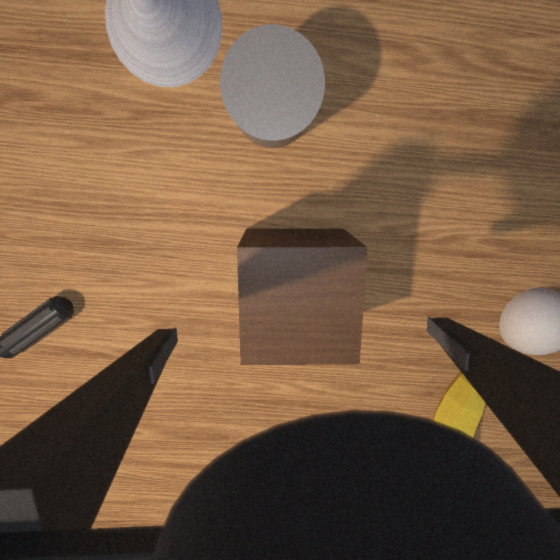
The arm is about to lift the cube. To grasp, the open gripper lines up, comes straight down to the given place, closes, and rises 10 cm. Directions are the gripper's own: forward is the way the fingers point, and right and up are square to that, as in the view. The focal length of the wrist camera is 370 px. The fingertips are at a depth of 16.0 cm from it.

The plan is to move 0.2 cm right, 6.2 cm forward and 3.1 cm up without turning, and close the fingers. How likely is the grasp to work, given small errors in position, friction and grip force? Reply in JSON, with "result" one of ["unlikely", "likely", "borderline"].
{"result": "likely"}

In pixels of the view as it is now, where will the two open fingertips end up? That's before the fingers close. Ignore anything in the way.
(201, 237) and (390, 230)

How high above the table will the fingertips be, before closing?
2.4 cm

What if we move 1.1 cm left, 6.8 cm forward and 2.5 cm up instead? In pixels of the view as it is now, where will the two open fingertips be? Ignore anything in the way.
(181, 247) and (364, 240)

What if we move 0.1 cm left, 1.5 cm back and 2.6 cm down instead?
(173, 407) and (434, 395)
